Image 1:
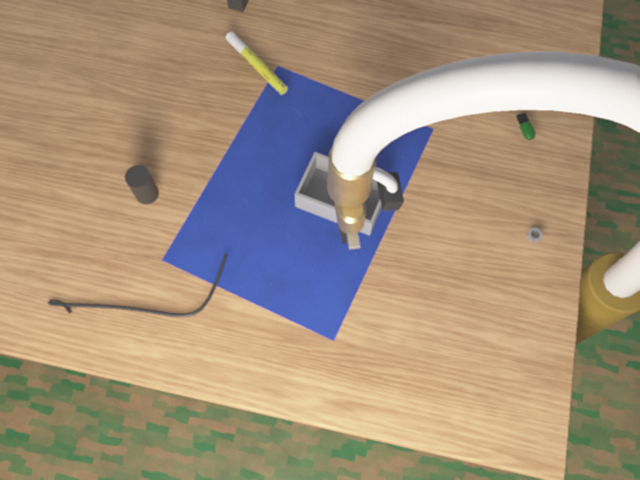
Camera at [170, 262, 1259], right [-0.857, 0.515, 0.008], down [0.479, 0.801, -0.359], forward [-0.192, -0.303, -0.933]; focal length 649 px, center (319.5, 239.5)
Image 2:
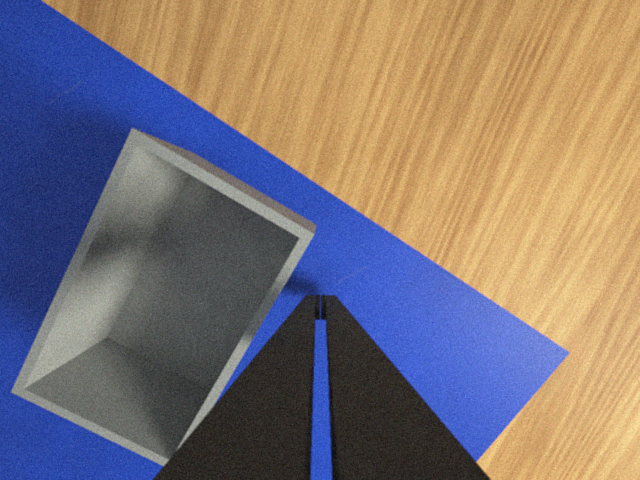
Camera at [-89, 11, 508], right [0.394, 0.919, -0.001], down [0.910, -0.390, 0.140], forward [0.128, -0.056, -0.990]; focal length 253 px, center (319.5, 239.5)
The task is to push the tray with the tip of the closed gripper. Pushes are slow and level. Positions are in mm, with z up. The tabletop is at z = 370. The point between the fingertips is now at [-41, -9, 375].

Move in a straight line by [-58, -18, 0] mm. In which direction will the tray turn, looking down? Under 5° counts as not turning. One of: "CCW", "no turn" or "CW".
CCW

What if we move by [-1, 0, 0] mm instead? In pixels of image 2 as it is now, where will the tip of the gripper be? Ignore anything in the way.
[319, 296]
